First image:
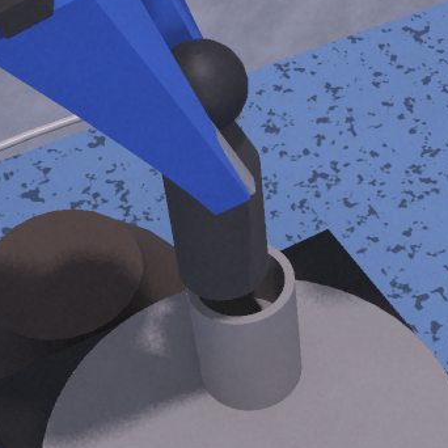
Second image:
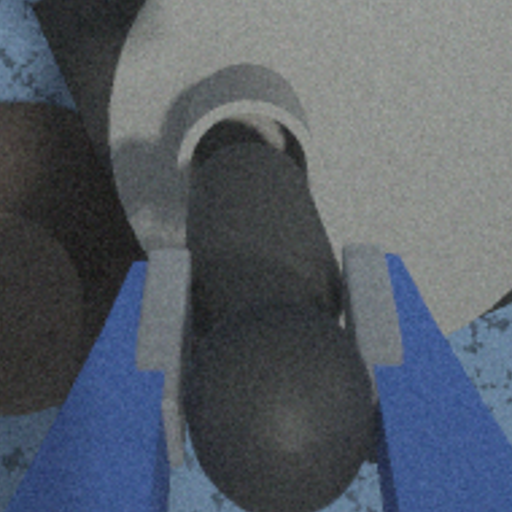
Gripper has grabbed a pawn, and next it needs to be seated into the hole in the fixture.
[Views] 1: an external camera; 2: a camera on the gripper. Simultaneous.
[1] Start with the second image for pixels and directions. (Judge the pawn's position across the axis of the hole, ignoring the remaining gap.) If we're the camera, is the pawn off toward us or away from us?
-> away from us
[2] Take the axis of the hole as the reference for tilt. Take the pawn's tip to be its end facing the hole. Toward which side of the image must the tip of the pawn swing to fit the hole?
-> Right
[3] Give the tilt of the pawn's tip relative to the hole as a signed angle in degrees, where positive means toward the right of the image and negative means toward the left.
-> -2°
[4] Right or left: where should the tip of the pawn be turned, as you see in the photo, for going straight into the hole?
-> right
